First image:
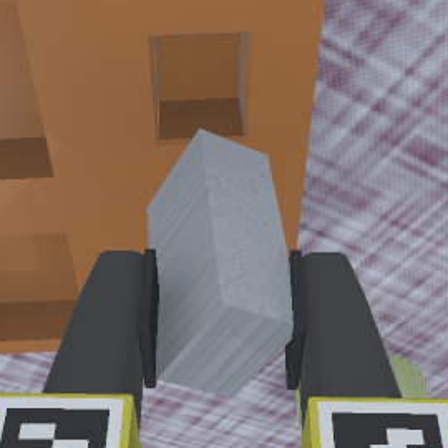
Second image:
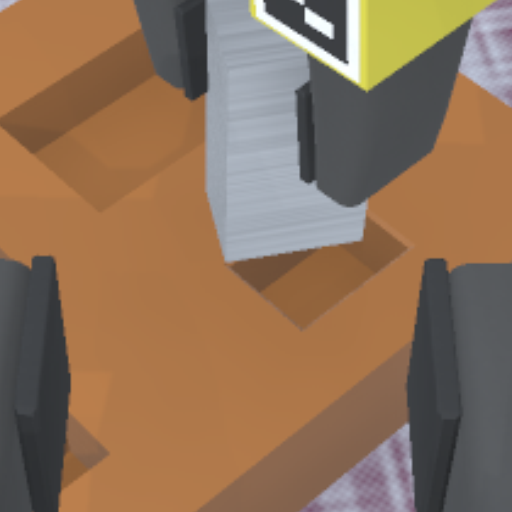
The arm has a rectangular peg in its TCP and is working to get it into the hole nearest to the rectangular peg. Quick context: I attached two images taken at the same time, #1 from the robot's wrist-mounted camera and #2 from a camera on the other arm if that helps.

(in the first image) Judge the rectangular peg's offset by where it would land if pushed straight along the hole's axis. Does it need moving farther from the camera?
No.
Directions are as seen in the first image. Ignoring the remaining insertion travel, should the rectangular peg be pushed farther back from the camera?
No.
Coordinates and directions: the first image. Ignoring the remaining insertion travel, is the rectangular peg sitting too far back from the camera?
Yes.
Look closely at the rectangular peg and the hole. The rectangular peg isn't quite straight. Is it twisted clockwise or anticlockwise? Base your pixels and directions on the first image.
clockwise
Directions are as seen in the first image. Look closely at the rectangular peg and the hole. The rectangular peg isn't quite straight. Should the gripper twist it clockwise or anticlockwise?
anticlockwise
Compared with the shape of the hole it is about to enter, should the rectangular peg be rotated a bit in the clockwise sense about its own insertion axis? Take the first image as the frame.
No
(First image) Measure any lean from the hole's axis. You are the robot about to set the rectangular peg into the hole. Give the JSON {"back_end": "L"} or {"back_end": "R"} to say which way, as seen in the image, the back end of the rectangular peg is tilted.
{"back_end": "R"}
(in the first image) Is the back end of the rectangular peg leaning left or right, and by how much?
Right, 2.2°
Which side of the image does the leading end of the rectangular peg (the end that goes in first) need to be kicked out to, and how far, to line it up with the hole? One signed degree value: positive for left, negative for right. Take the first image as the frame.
-2.2°
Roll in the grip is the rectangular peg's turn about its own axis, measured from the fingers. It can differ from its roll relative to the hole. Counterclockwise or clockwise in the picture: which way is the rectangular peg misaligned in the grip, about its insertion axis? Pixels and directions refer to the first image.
clockwise
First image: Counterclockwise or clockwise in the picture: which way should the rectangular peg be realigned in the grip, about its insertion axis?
counterclockwise
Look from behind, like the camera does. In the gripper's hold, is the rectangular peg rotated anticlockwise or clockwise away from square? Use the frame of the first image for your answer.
It's rotated clockwise by 30.1 degrees.
